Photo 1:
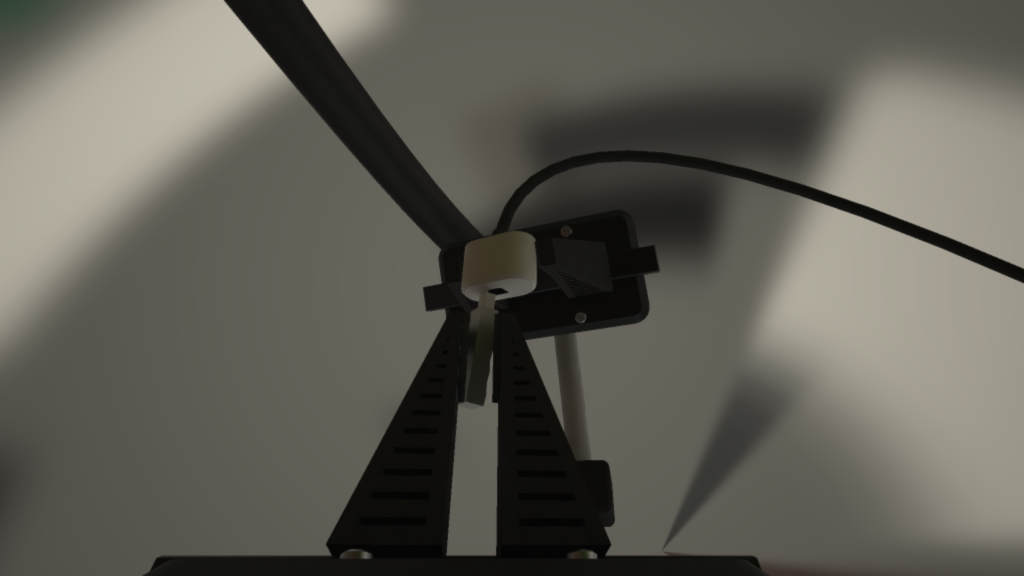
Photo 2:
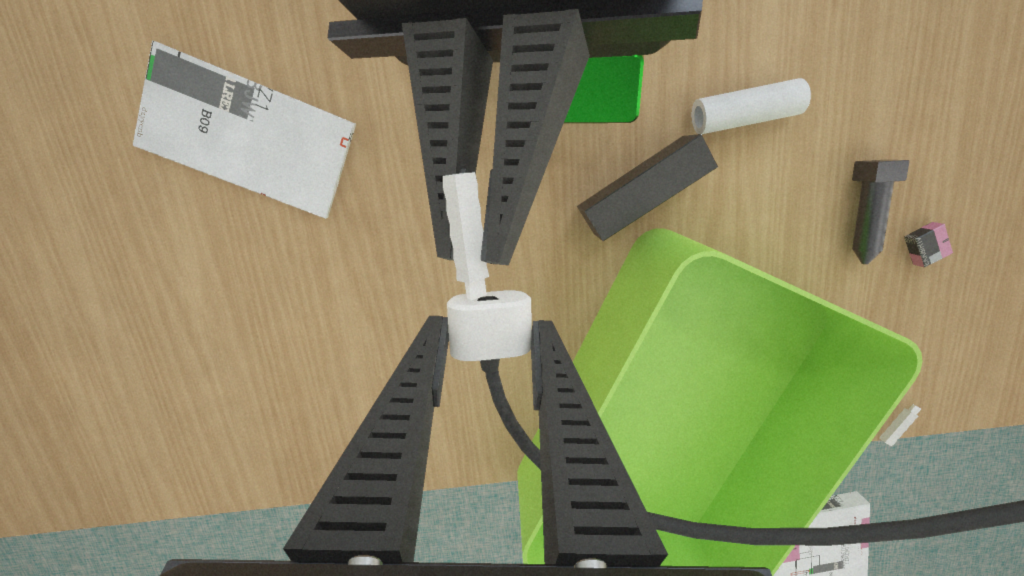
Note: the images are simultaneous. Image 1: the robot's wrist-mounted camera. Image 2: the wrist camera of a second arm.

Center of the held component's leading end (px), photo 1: [487, 295]
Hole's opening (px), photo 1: [497, 291]
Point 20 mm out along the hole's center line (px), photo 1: [493, 353]
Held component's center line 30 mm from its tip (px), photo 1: [471, 392]
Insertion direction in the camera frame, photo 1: [0.02, -0.87, 0.49]
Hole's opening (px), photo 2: [487, 298]
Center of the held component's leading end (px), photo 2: [475, 296]
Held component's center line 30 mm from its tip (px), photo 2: [460, 188]
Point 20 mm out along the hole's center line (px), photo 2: [485, 228]
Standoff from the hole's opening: 0.8 mm
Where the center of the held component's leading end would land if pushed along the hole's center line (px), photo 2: [475, 299]
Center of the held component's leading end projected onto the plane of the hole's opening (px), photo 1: [487, 293]

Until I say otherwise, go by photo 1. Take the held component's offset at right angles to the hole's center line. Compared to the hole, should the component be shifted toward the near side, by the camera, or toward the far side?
Toward the near side, 1.7 mm.

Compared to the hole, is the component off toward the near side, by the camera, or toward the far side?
Toward the far side, 1.7 mm.

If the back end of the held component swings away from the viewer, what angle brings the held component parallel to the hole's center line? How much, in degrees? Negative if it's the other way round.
-1

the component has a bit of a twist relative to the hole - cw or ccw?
ccw

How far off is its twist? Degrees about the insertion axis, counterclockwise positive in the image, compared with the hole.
+32

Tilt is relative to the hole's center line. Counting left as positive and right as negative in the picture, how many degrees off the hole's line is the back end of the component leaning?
5°

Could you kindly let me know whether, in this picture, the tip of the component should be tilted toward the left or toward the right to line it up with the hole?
The tip should be tilted toward the left.
